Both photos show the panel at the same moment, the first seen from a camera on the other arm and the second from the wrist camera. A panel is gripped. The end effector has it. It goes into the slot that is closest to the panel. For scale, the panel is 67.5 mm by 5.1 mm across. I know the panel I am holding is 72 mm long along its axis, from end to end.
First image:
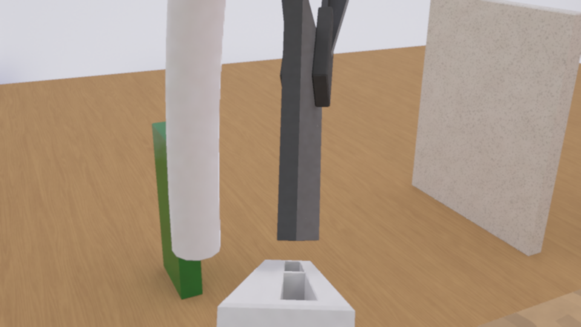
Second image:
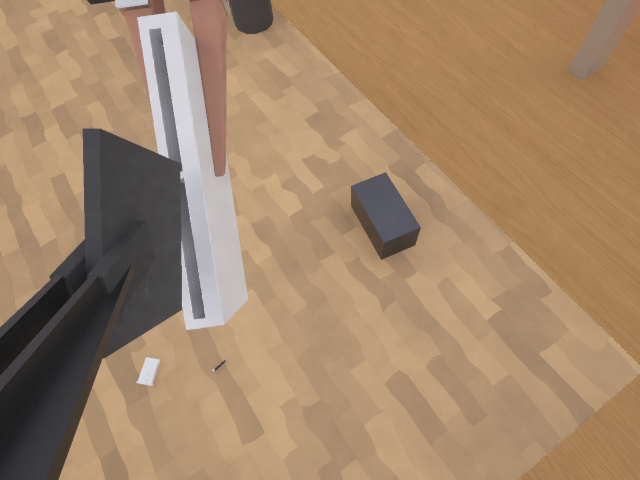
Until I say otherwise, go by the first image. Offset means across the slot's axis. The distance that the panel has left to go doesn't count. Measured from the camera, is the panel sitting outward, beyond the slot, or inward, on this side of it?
Inward
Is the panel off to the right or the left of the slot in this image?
The right
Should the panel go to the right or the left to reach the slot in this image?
The left
